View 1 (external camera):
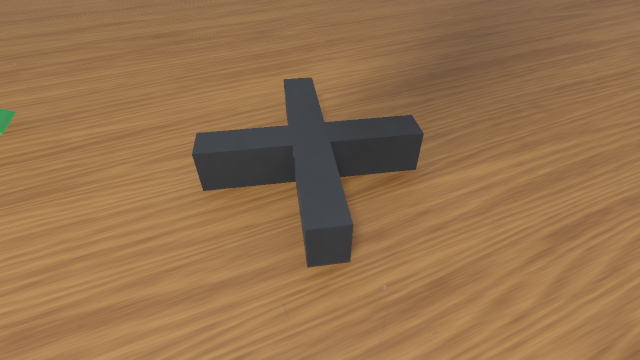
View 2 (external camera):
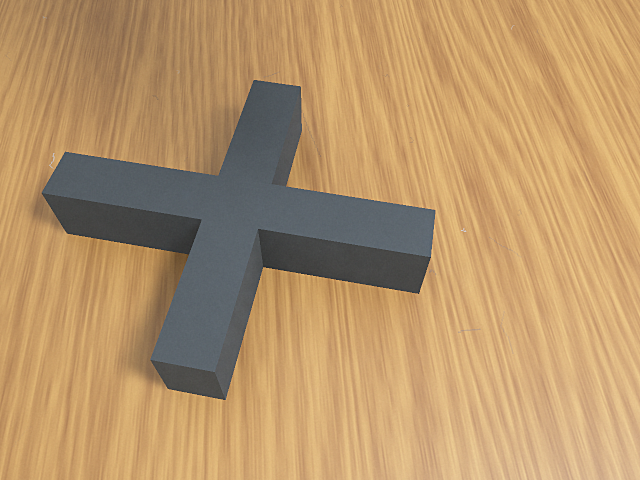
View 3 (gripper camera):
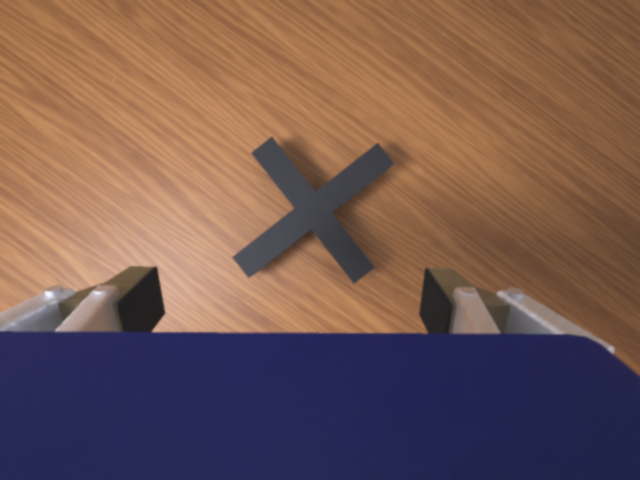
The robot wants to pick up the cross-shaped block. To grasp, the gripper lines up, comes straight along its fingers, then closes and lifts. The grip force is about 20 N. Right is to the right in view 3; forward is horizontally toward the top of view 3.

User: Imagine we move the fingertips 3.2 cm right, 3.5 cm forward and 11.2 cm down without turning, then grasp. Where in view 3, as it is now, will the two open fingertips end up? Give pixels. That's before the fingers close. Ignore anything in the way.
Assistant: [278, 215] and [419, 216]

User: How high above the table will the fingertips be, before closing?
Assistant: 2.1 cm

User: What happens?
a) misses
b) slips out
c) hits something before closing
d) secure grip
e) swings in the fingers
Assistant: c

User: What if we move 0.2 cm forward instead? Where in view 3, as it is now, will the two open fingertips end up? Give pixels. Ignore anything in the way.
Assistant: [161, 285] and [421, 287]

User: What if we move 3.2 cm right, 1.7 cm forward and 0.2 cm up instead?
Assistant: [243, 246] and [506, 248]

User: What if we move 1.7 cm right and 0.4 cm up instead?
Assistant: [203, 292] and [470, 293]

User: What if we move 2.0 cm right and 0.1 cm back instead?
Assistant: [213, 292] and [472, 293]
